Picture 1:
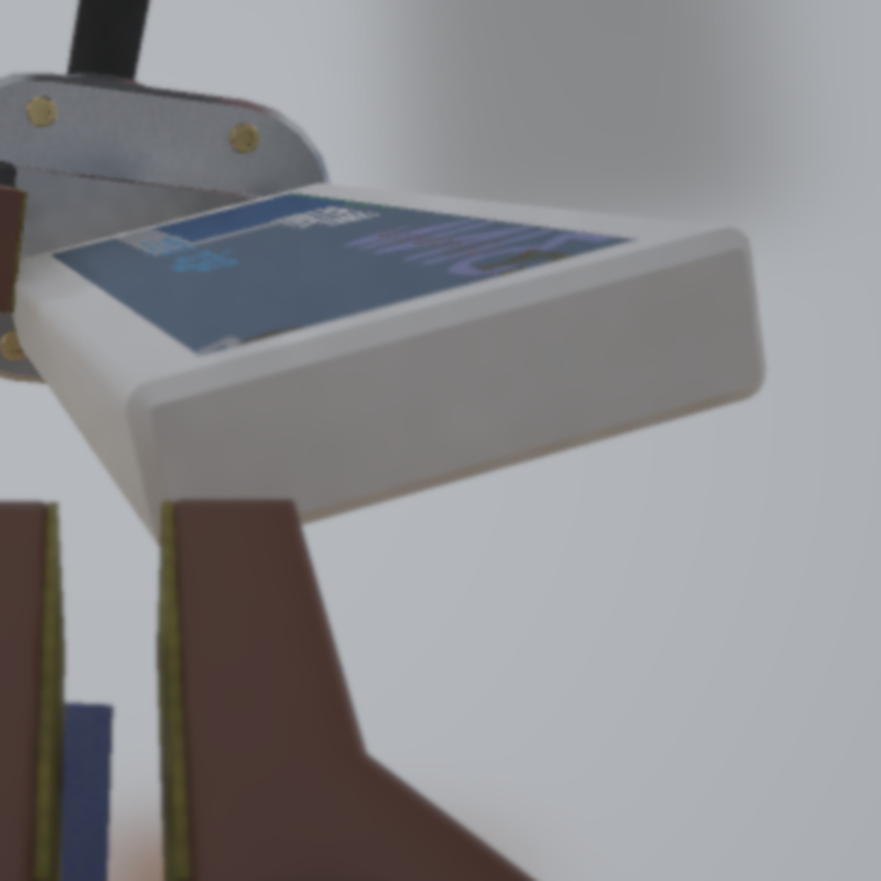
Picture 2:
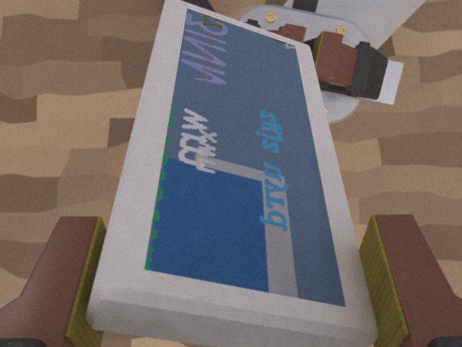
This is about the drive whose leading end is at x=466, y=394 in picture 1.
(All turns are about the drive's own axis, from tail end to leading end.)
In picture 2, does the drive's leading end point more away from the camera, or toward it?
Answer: away

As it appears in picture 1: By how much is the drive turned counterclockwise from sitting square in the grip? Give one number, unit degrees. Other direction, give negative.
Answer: +20
